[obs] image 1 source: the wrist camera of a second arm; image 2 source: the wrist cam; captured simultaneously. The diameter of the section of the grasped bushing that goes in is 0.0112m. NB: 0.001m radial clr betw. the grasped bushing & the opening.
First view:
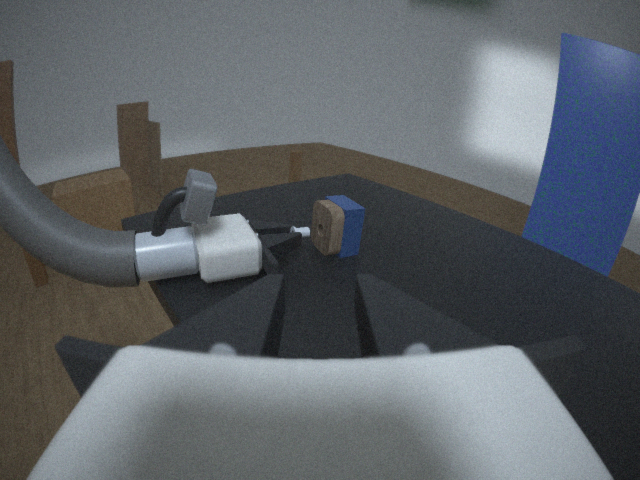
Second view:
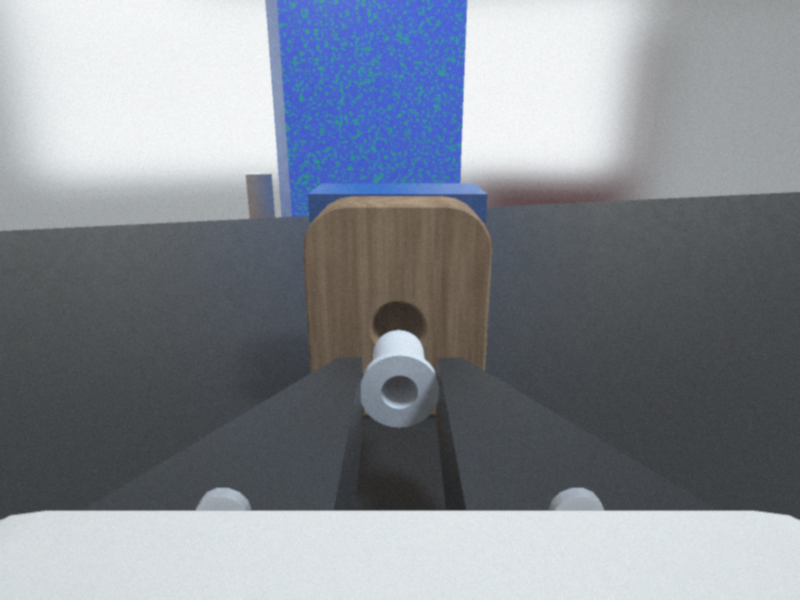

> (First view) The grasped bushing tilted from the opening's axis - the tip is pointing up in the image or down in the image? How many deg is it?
Down, 1°
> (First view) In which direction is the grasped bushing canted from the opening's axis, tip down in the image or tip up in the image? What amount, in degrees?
Down, 1°
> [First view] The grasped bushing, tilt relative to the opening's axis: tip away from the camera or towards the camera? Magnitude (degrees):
Away, 2°
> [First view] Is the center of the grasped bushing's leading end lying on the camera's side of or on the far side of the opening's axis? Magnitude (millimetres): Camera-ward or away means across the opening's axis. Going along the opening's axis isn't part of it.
Camera's side, 0.2 mm
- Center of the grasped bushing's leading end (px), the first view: (307, 231)
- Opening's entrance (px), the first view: (320, 230)
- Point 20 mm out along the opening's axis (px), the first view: (304, 232)
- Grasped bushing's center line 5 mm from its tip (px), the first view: (303, 232)
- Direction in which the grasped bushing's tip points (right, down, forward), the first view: [0.87, -0.12, 0.47]
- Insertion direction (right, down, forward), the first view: [0.88, -0.14, 0.45]
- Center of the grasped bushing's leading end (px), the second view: (398, 354)
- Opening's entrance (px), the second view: (398, 328)
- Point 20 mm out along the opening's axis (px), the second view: (398, 363)
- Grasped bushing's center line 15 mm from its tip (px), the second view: (399, 384)
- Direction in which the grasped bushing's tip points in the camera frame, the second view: [-0.02, -0.30, 0.95]
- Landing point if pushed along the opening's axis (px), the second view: (398, 326)
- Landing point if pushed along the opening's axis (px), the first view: (320, 230)
